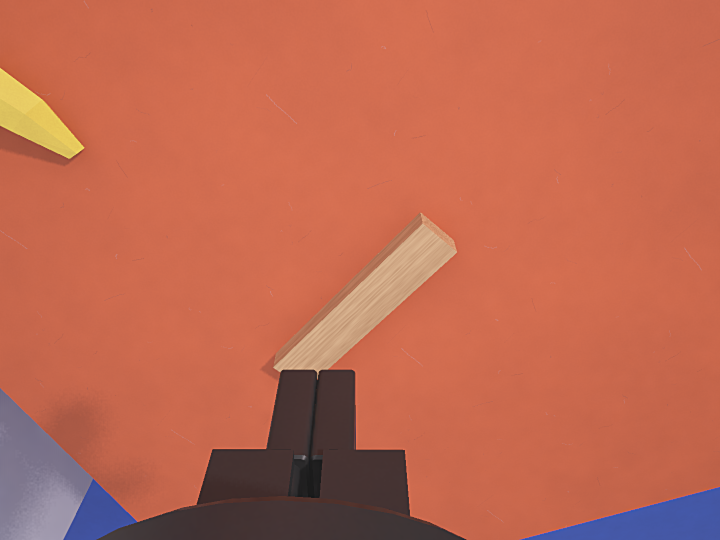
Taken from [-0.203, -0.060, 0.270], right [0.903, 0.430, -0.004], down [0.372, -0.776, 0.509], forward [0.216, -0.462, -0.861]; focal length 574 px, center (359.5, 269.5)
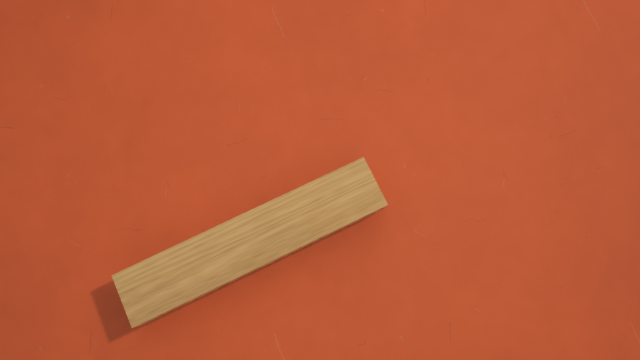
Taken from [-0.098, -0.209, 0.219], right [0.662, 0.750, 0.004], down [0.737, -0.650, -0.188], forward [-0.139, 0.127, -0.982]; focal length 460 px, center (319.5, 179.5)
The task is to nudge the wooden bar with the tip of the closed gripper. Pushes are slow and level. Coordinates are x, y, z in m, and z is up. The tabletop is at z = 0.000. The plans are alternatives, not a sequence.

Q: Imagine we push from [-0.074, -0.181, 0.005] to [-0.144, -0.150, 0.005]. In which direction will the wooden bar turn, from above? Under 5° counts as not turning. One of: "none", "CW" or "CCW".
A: CCW

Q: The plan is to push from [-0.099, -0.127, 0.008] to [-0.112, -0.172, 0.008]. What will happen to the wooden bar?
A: It slides along with almost no turn.

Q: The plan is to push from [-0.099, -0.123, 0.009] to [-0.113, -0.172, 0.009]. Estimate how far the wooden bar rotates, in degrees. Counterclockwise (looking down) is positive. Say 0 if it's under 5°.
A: 0

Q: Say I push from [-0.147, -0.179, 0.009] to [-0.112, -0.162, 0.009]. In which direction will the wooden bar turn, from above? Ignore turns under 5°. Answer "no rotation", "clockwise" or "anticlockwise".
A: clockwise

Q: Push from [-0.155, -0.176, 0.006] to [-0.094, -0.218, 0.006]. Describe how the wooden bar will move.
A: It slides, and turns clockwise by about 50° (seen from above).

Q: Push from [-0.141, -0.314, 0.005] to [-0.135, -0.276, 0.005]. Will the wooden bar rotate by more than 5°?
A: No.

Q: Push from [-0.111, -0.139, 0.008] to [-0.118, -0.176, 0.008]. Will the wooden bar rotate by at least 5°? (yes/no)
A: no

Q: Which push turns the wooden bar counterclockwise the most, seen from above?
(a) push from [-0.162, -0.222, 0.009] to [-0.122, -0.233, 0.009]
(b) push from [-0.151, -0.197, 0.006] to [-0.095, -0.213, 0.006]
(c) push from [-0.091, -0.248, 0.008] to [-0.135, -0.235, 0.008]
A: (a)
